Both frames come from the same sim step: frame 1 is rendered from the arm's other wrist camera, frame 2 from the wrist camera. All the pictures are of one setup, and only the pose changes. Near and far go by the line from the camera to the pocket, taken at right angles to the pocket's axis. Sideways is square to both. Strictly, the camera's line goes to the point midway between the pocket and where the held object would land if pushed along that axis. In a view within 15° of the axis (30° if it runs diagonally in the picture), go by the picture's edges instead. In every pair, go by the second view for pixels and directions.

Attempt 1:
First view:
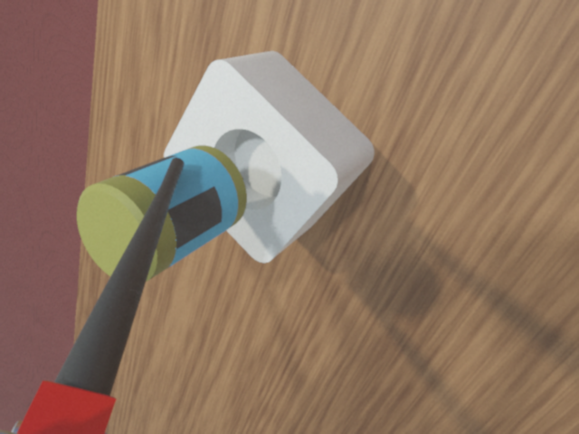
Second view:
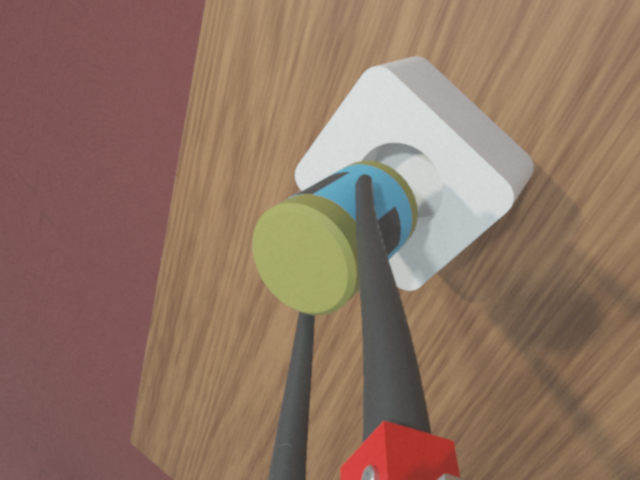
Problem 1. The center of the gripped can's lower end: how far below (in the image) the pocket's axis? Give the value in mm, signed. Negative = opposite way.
0
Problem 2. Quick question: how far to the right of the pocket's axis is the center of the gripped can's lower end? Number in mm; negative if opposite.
0
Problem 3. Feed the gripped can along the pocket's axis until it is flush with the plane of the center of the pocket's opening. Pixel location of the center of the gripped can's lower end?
[397, 188]

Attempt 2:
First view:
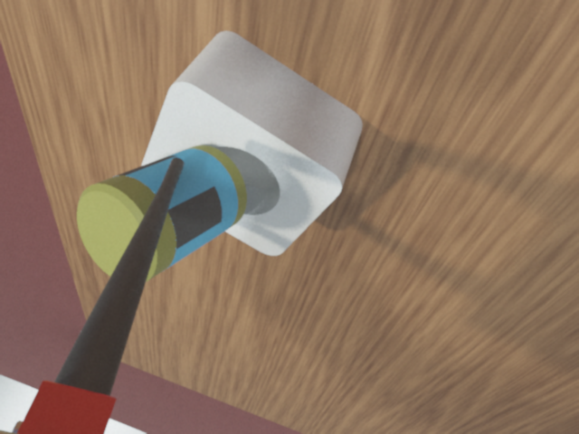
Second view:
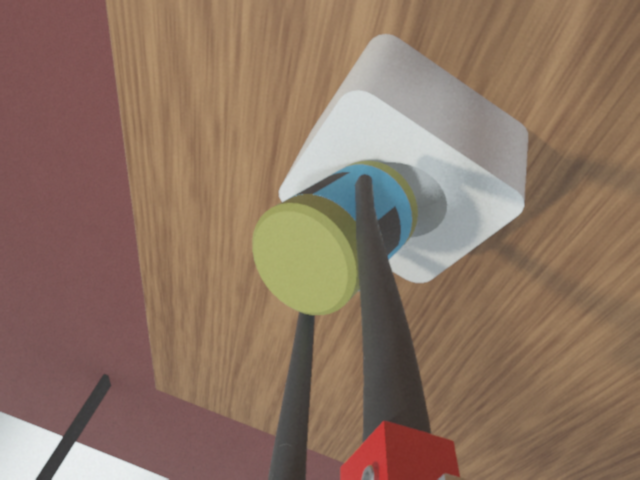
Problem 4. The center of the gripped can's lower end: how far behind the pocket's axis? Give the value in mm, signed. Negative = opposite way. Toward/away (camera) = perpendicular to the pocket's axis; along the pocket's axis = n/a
-1
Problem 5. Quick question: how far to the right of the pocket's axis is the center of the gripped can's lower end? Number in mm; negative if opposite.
-9
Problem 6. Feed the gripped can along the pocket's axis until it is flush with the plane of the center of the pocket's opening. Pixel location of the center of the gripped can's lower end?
[377, 193]

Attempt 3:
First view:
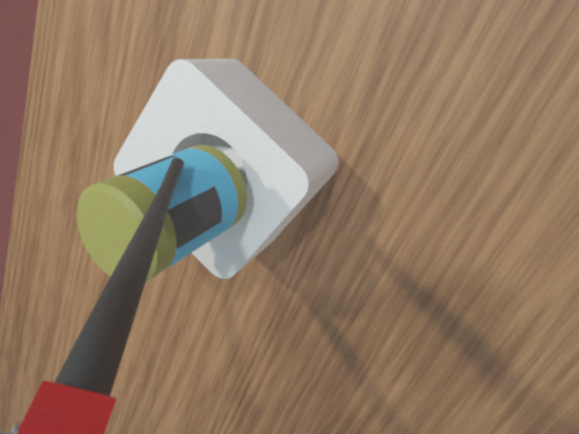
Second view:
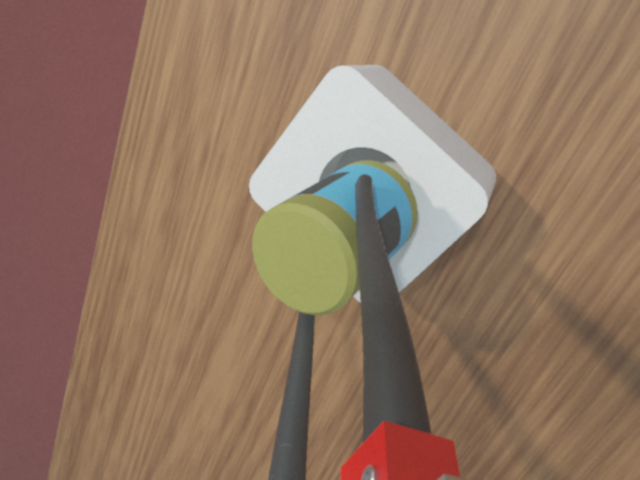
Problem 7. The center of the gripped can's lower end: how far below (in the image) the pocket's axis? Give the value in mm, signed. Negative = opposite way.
2
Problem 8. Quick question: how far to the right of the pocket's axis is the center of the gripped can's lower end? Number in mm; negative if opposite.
6
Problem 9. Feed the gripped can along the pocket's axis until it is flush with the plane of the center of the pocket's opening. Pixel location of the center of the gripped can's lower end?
[376, 203]

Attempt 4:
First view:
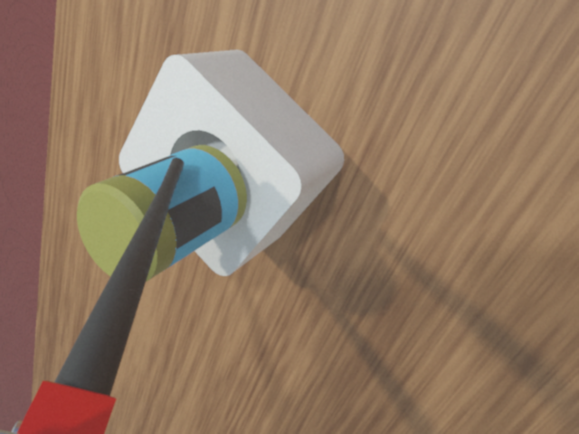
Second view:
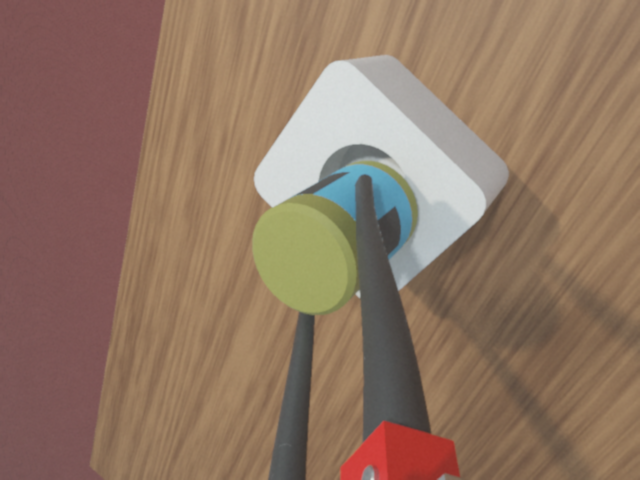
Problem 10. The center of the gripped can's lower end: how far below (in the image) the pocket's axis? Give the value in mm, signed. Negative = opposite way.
4
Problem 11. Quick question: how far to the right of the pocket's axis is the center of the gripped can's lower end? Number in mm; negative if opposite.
6
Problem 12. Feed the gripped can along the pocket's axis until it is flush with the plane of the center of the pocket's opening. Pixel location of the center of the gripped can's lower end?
[374, 205]

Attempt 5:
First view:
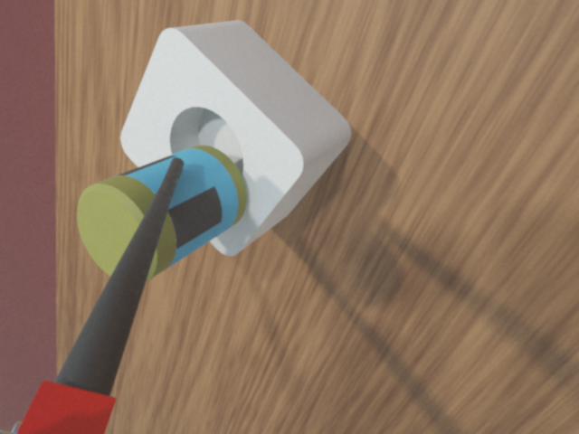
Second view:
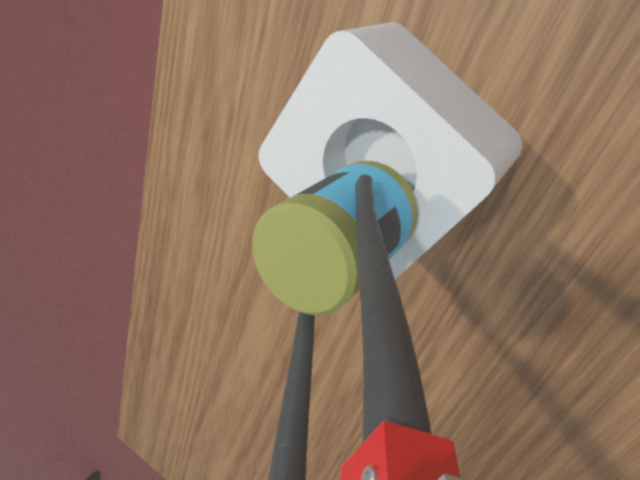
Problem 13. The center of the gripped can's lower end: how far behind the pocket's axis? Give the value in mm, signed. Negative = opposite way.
7
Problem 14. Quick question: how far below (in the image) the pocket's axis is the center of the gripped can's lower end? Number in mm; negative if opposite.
13
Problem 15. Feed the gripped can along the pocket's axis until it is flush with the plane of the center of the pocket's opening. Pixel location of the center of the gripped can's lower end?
[374, 205]

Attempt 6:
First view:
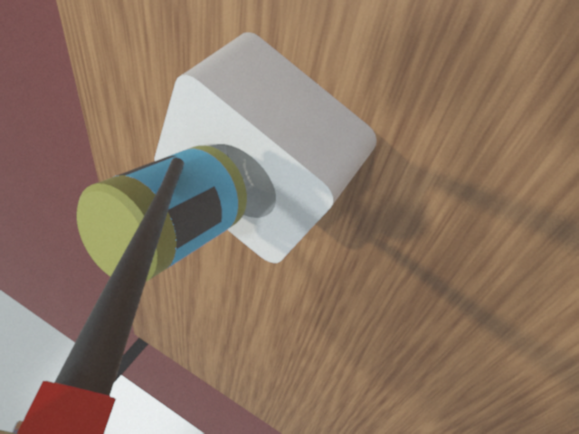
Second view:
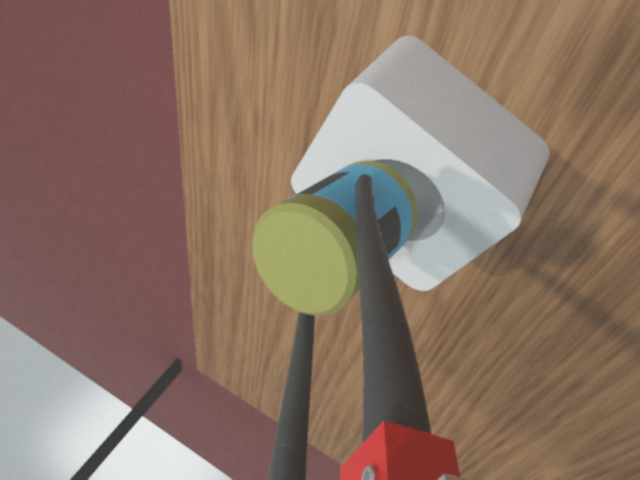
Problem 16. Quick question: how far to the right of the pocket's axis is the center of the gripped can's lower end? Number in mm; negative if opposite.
-7
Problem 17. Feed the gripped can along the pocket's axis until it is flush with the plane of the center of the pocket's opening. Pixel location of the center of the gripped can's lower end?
[383, 193]
